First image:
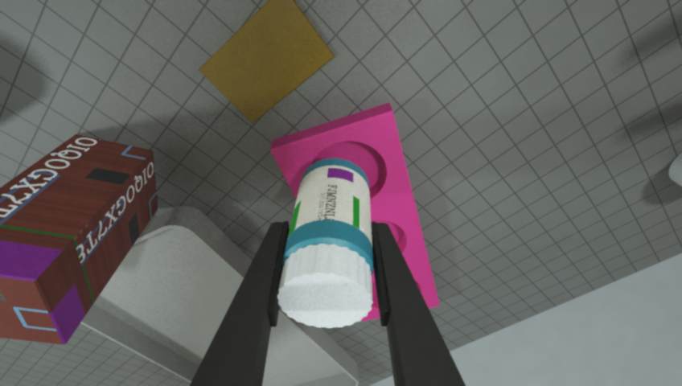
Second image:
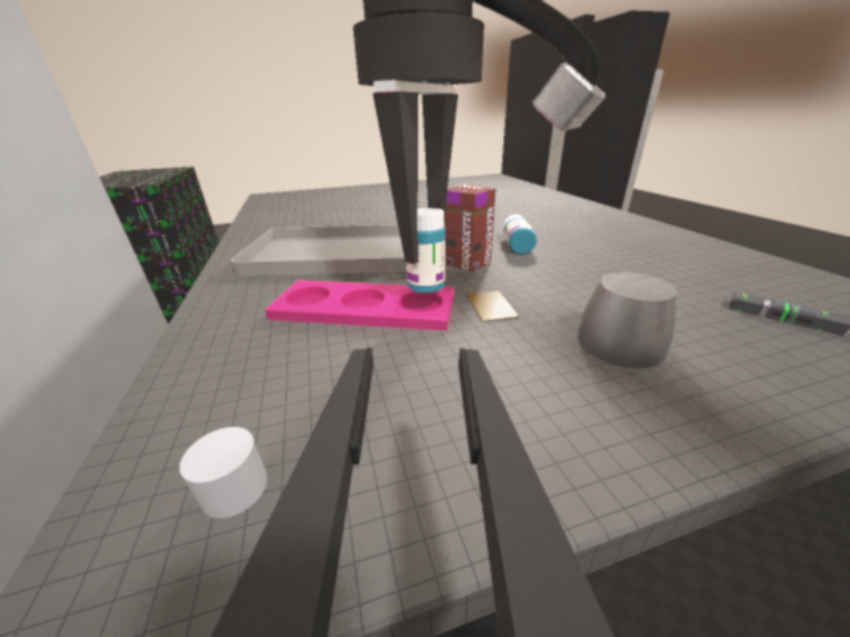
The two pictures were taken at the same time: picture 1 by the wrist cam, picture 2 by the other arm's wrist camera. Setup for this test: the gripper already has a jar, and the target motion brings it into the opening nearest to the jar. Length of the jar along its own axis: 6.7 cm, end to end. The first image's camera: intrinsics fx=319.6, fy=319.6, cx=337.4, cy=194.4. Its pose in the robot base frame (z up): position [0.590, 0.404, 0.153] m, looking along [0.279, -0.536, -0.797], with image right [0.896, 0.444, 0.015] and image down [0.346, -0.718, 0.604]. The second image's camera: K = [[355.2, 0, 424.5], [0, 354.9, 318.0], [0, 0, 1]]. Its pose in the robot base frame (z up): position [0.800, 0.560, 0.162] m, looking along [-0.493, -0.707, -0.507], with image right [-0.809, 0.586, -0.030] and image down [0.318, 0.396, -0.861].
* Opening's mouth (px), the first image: (348, 175)
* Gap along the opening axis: 1.14 cm
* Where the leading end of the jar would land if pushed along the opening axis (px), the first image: (334, 172)
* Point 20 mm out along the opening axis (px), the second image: (419, 280)
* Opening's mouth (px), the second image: (420, 300)
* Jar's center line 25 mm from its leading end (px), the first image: (332, 218)

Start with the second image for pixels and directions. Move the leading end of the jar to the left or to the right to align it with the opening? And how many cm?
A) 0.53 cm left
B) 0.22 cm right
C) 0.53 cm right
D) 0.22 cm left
A

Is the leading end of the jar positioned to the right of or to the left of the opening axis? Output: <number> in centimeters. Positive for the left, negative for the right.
-0.53
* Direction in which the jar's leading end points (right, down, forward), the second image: [0.02, 0.89, 0.45]
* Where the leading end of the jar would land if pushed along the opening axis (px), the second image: (426, 298)

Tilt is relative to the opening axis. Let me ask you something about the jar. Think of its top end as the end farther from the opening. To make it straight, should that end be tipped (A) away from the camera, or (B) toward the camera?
B

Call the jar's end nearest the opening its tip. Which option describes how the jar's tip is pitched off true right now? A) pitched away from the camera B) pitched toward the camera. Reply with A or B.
B
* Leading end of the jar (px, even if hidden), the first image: (334, 184)
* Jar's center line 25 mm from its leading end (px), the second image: (425, 260)
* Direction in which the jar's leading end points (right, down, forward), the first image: [0.05, -0.62, 0.78]

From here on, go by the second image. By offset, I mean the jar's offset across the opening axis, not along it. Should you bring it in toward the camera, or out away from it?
In toward the camera
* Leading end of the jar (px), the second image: (425, 287)
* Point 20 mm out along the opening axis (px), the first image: (349, 198)

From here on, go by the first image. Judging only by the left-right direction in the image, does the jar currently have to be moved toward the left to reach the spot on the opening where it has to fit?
No

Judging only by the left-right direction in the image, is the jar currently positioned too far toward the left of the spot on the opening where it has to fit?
Yes
